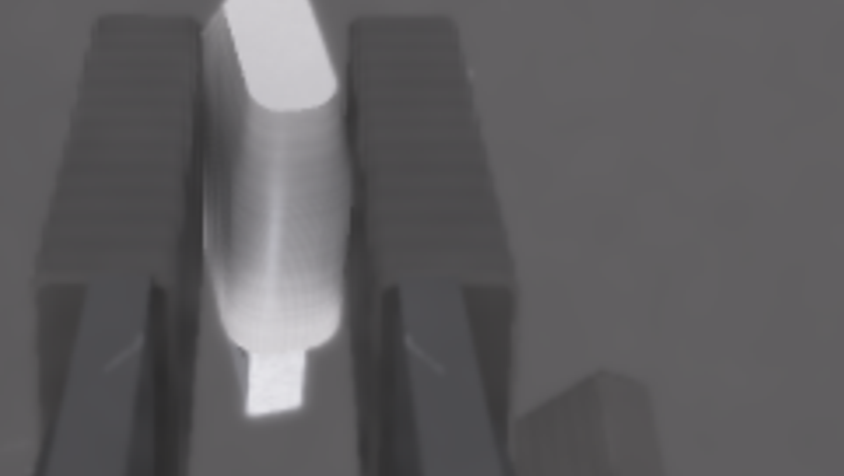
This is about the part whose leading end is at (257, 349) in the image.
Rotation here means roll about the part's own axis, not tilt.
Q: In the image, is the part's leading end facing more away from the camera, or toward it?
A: away
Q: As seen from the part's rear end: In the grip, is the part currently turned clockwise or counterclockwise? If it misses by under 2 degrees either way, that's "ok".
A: counterclockwise
